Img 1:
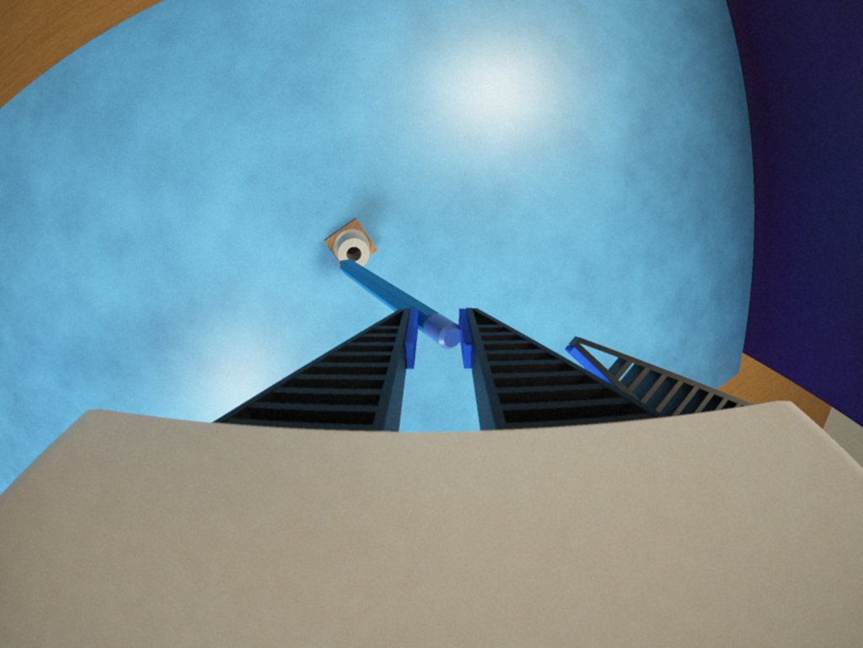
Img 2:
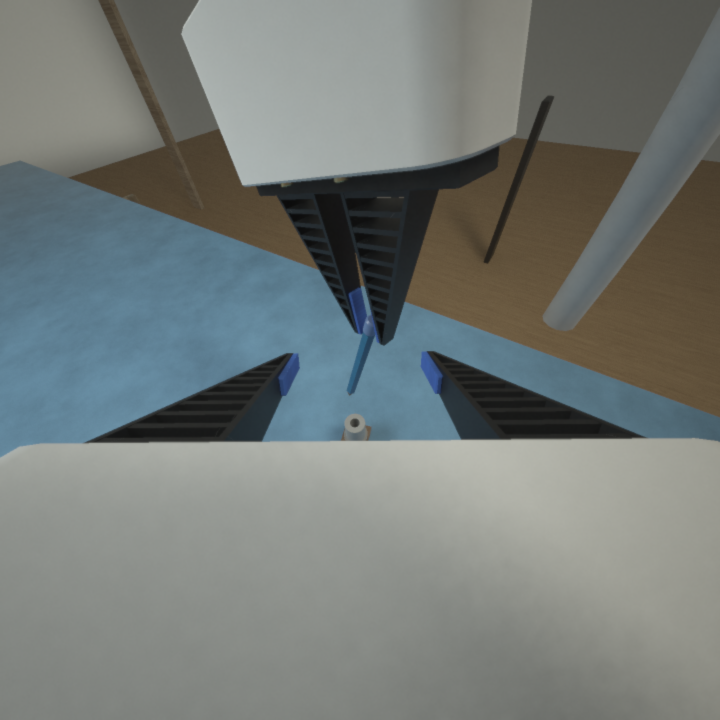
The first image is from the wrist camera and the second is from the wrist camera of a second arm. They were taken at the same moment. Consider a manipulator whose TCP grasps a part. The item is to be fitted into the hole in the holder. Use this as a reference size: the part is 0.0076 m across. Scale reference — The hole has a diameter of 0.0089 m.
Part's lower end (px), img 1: (339, 261)
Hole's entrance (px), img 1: (353, 254)
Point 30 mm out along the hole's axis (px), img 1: (358, 265)
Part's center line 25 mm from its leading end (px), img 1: (355, 271)
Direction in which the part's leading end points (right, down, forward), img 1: [-0.48, -0.33, 0.81]
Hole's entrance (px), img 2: (354, 422)
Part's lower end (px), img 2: (349, 395)
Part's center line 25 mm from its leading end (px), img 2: (352, 383)
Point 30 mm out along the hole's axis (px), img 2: (353, 406)
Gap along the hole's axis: 32.3 mm
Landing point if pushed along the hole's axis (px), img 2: (350, 413)
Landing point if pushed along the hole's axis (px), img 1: (337, 249)
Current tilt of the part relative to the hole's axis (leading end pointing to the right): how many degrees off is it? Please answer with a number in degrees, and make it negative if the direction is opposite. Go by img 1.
-14
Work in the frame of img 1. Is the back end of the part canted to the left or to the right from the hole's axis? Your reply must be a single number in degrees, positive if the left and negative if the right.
-14
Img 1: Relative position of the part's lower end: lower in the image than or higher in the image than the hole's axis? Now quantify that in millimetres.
Higher, 3.6 mm
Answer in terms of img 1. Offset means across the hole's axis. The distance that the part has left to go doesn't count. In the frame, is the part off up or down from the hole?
up
